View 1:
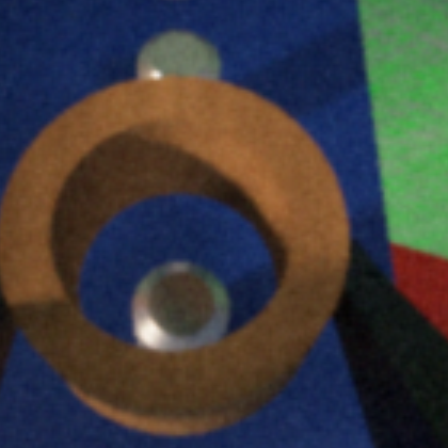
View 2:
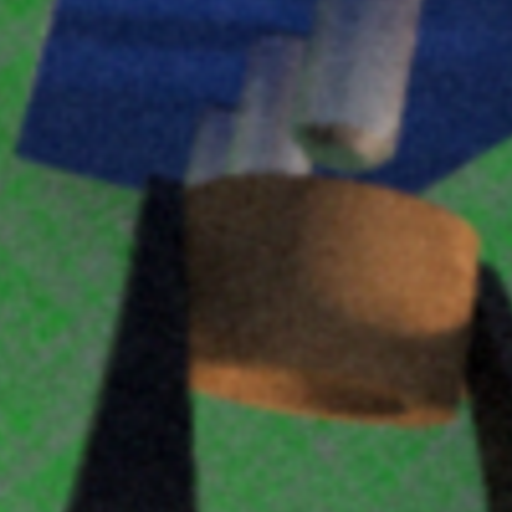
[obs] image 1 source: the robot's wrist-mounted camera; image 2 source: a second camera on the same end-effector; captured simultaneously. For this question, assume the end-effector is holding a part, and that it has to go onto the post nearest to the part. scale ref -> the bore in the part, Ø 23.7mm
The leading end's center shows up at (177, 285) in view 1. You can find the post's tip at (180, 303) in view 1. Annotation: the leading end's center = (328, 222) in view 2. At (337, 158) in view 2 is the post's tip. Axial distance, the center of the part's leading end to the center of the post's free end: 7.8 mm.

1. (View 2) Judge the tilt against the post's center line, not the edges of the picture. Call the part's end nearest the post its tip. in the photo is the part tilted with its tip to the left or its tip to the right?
left
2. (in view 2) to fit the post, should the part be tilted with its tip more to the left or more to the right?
right
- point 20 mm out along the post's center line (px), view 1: (181, 251)
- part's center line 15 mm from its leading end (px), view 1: (172, 244)
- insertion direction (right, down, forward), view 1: [0.01, 0.45, 0.90]
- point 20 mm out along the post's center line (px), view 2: (305, 323)
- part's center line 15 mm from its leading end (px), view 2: (309, 349)
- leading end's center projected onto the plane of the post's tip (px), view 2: (340, 159)
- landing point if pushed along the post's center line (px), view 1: (177, 303)
